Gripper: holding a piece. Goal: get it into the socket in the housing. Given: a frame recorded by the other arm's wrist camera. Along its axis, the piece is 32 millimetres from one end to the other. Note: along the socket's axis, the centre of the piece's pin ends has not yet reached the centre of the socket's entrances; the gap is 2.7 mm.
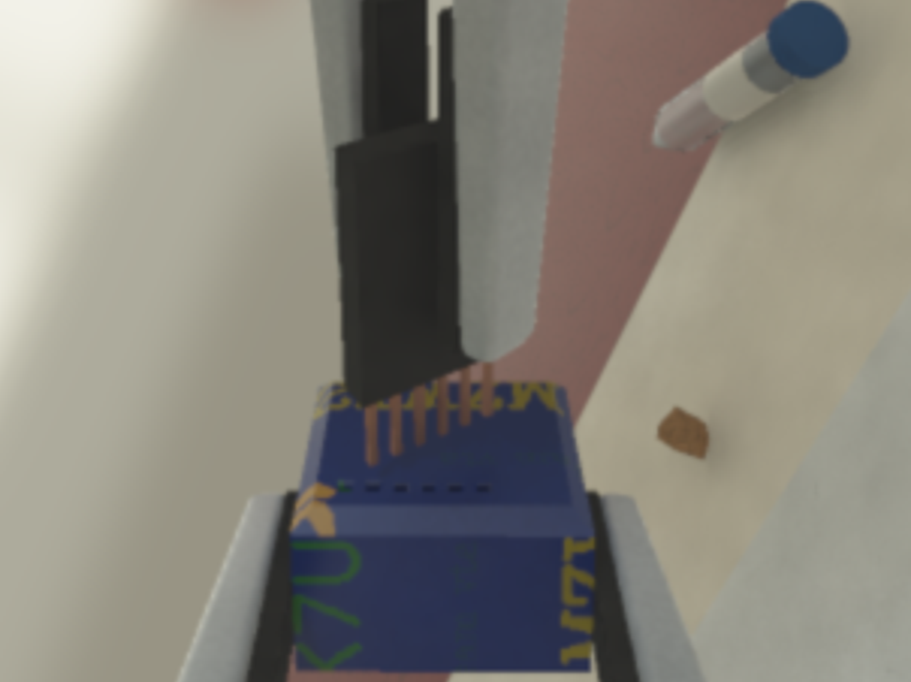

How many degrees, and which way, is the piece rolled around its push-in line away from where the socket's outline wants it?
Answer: 32° counterclockwise.
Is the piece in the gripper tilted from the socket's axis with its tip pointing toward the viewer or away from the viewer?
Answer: Away
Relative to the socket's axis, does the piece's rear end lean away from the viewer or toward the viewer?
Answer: Toward
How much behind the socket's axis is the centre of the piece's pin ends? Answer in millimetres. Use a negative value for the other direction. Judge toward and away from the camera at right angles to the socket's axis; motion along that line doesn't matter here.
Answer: 3.8
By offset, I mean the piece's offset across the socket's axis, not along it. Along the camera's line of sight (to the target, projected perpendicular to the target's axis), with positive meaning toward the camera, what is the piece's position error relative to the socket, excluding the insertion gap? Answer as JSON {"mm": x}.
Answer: {"mm": -3.8}
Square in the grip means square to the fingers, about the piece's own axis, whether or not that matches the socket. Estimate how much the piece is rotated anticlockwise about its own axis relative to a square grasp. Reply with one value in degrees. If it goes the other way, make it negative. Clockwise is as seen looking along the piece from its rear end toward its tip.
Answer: -17
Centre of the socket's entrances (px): (414,487)
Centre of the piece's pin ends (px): (431,437)
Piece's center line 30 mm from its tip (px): (429,150)
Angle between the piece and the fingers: 7 degrees
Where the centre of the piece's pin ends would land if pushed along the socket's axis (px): (431,462)
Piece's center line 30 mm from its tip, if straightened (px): (430,133)
